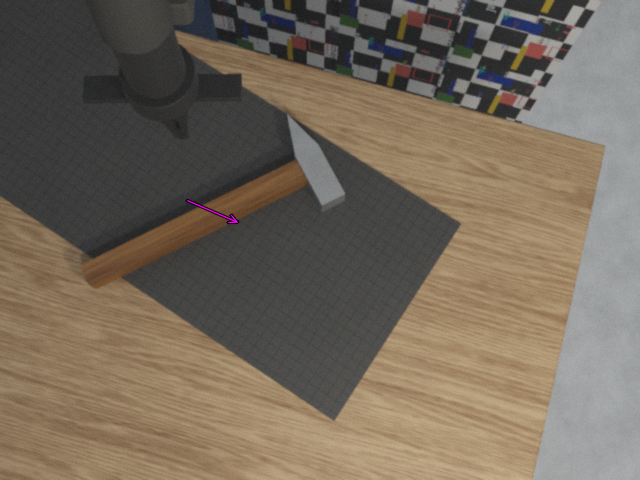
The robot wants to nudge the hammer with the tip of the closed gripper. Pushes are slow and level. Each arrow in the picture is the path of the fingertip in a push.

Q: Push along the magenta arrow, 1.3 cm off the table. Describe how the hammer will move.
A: It slides, and turns counterclockwise by about 20° (seen from above).
